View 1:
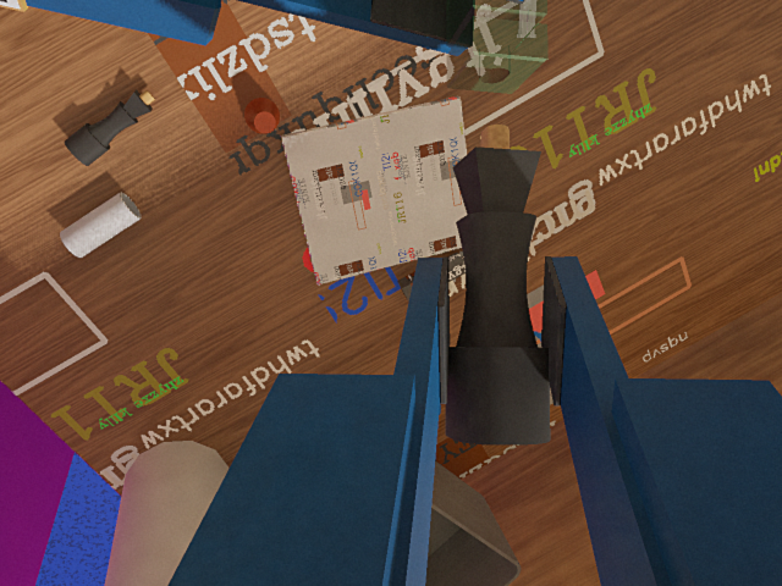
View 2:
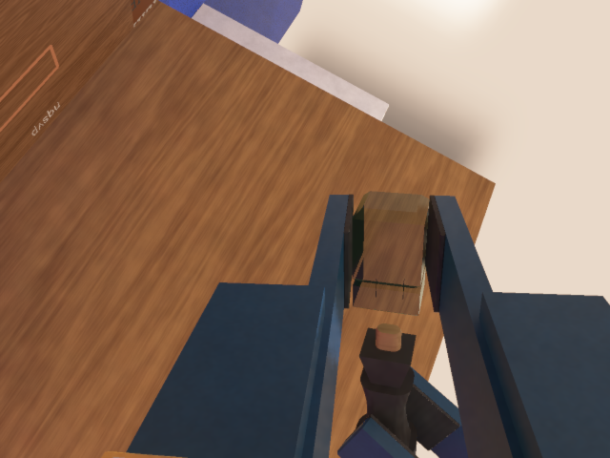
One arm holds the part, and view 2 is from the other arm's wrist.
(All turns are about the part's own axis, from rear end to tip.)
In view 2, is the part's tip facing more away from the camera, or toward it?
Toward
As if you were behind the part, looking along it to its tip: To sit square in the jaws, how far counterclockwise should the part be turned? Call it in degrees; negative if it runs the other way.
18.5
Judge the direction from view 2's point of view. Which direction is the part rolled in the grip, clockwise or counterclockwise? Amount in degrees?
18.5° counterclockwise
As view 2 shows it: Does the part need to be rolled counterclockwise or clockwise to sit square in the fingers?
Clockwise
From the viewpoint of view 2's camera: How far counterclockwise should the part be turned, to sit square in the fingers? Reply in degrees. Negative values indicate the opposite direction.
-18.5
